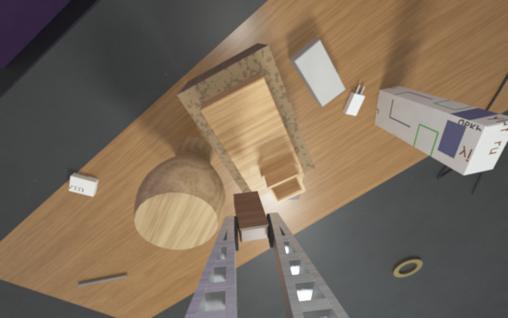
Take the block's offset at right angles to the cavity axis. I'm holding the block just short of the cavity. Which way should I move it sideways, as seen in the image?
Right.

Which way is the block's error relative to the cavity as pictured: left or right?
Left

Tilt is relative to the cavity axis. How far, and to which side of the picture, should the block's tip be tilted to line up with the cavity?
4° to the right

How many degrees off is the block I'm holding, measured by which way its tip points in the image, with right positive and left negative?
-4°

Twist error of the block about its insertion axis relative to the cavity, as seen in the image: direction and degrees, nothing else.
clockwise 25°

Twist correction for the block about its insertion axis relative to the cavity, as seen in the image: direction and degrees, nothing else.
counterclockwise 25°
